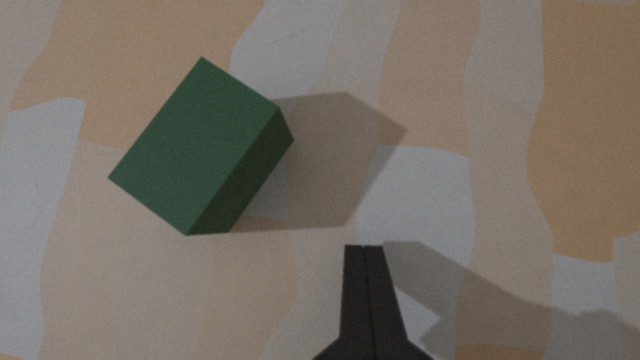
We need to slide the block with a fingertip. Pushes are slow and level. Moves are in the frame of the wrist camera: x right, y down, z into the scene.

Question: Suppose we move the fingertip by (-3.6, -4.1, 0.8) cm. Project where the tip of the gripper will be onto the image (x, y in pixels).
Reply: (256, 134)

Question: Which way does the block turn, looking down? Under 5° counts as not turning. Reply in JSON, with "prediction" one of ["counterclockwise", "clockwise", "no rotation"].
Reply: {"prediction": "counterclockwise"}
